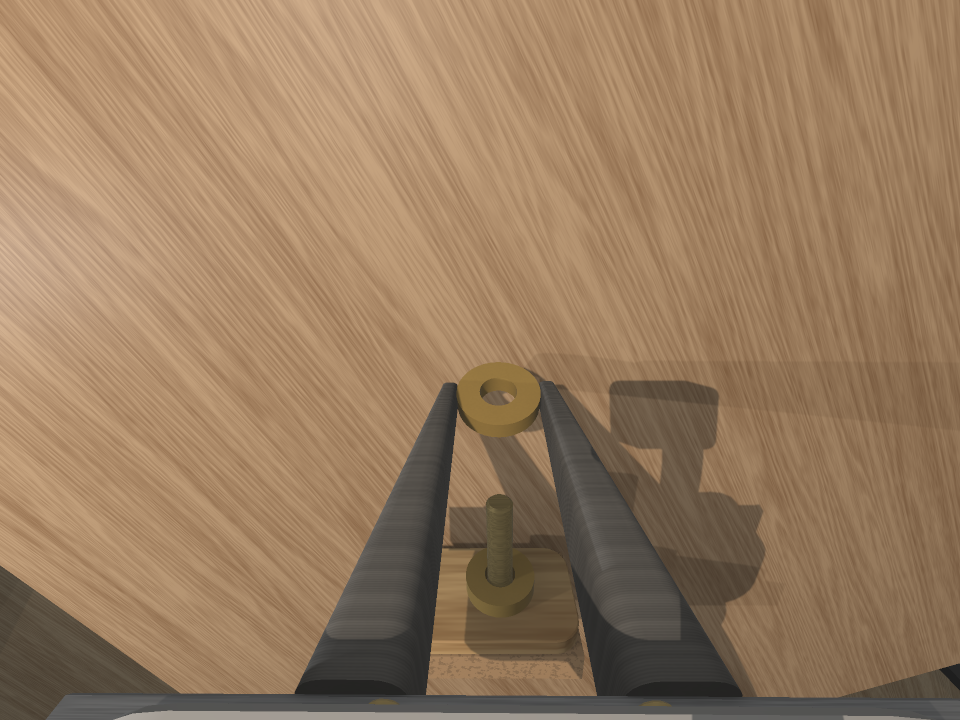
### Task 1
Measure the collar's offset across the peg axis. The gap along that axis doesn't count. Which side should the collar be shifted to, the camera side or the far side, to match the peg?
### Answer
The camera side, 3.8 mm.
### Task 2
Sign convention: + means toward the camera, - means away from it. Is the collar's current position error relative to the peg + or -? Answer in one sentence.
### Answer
The error is -.
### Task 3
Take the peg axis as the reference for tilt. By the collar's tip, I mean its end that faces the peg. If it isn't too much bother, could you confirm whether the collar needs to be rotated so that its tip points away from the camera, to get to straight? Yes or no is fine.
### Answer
No
